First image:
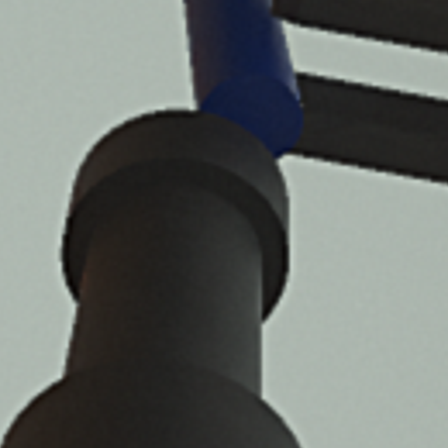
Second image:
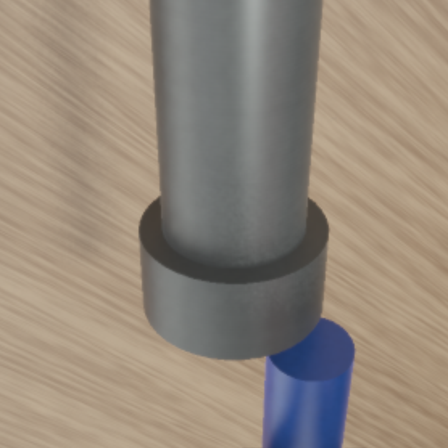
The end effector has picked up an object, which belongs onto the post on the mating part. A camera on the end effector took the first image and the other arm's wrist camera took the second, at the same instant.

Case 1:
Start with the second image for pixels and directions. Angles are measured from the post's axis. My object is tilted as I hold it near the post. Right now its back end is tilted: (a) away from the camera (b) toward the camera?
a

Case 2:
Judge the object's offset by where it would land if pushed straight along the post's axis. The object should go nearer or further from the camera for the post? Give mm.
Nearer, 4 mm.

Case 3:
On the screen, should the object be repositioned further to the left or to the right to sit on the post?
It should be repositioned further to the right.

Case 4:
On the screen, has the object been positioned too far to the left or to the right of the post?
It has been positioned too far to the left.

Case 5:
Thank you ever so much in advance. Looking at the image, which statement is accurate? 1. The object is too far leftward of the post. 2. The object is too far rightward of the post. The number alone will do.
1
